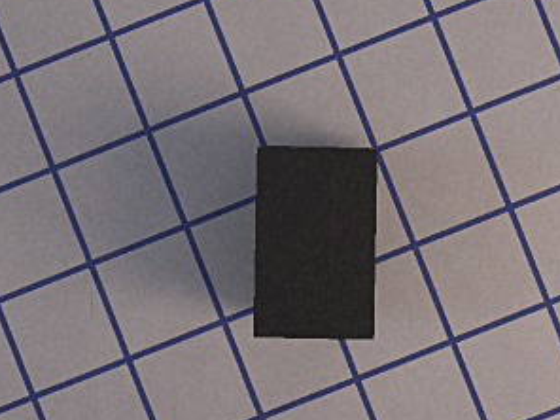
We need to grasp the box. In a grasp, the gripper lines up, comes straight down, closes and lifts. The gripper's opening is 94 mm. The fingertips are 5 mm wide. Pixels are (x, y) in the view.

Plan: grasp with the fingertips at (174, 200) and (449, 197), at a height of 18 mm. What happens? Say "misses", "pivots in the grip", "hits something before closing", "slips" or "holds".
holds
